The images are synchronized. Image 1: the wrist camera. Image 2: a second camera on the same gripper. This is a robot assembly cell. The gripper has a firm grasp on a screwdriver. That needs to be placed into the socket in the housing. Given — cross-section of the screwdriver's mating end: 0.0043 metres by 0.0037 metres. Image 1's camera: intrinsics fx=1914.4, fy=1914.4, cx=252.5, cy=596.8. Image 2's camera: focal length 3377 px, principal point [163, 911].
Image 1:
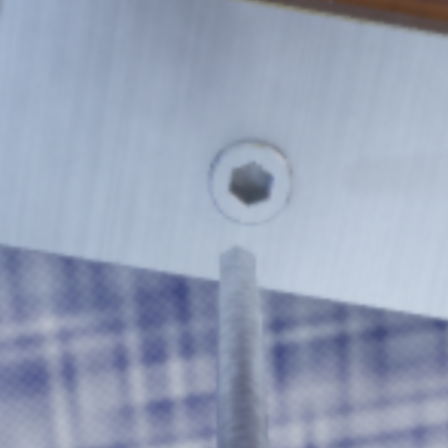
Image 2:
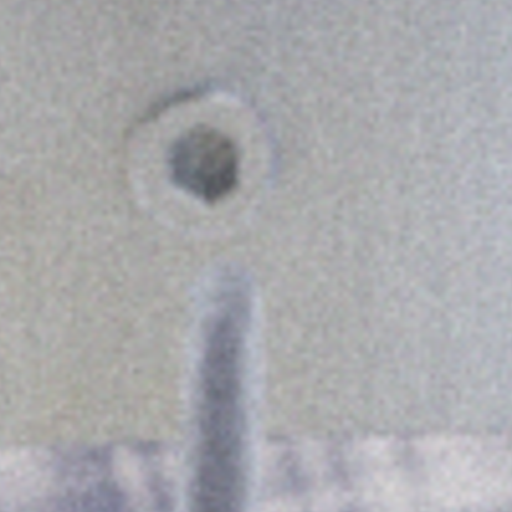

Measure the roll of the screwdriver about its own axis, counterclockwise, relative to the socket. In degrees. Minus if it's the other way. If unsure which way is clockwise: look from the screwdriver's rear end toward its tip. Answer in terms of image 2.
10

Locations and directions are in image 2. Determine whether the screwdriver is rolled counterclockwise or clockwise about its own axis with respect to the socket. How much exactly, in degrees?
Counterclockwise, 10°

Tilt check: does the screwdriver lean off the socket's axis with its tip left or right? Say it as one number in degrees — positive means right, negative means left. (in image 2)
0

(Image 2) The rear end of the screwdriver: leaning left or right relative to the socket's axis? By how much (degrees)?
0°

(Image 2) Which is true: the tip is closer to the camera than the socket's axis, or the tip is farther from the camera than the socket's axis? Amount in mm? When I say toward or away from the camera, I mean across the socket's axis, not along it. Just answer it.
Closer, 0.8 mm

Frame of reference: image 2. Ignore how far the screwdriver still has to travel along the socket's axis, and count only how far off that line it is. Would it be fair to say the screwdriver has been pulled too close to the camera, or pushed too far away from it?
pulled

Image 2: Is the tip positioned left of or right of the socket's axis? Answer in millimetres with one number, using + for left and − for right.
-1.7

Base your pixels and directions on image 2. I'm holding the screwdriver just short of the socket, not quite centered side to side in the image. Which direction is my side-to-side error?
Rightward.
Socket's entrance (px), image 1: [250, 185]
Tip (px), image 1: [237, 264]
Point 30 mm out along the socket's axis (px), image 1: [256, 278]
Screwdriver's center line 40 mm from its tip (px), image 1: [242, 429]
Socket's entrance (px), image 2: [203, 165]
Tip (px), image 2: [225, 291]
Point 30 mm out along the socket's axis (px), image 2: [193, 333]
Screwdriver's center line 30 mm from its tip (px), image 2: [218, 500]
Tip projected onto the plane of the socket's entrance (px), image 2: [230, 155]
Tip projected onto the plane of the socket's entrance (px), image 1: [234, 188]

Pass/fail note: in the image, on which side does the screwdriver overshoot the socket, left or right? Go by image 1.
Left

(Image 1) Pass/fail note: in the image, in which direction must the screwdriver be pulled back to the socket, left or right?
Right
